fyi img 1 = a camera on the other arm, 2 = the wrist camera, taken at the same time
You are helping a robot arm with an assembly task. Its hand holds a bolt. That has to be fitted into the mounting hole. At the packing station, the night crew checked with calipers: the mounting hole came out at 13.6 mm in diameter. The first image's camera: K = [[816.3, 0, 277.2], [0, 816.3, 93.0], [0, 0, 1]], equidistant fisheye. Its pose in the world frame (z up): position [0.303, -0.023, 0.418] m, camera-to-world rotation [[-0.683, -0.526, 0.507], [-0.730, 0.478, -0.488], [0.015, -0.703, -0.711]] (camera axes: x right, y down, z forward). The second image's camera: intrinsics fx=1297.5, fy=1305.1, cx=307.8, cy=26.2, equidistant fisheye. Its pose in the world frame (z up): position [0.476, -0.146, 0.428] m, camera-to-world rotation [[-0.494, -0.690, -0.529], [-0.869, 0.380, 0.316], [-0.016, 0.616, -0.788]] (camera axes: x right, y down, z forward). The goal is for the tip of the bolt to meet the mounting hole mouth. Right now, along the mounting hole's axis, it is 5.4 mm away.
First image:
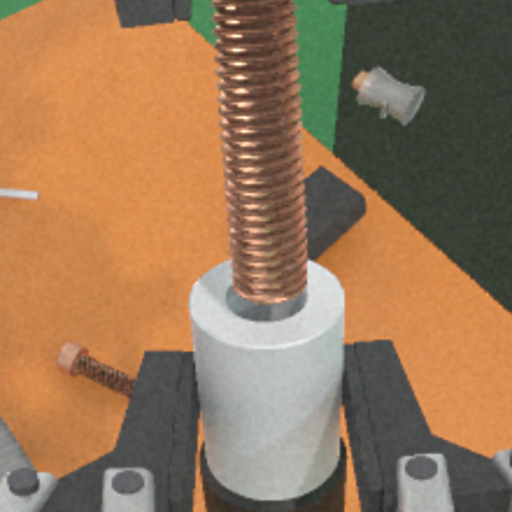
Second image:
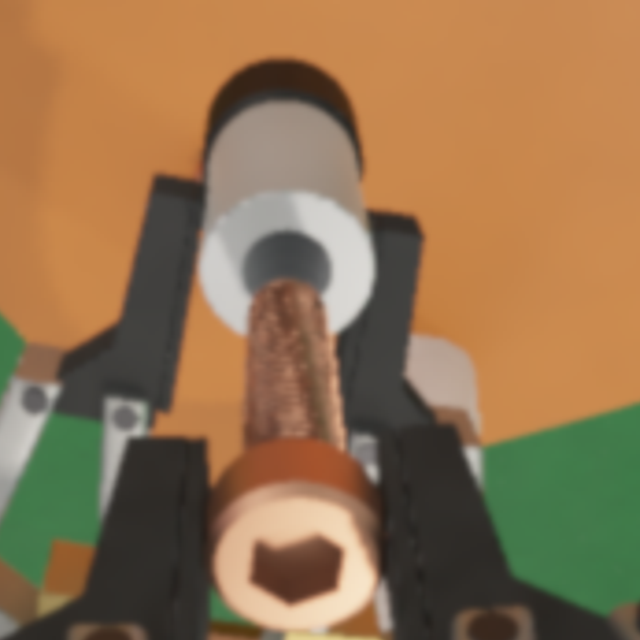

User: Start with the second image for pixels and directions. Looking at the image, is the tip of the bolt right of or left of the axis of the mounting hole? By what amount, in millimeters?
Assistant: left, 0.3 mm
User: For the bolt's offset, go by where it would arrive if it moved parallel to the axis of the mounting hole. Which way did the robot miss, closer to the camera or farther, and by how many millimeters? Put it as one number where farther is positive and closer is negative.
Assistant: +4.3 mm
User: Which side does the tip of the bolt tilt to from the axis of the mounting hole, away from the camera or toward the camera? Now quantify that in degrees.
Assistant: away, 5 deg
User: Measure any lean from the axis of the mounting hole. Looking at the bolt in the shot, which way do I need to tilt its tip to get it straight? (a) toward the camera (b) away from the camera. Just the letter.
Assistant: a
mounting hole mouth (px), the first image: (266, 296)
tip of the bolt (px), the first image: (270, 285)
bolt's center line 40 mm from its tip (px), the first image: (255, 34)
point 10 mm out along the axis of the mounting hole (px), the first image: (264, 246)
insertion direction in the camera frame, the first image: [0.02, 0.92, 0.40]
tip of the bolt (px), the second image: (287, 315)
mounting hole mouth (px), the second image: (287, 271)
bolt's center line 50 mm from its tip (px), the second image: (294, 498)
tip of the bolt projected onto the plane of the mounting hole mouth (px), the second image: (286, 297)
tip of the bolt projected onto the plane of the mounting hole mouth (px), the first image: (271, 312)
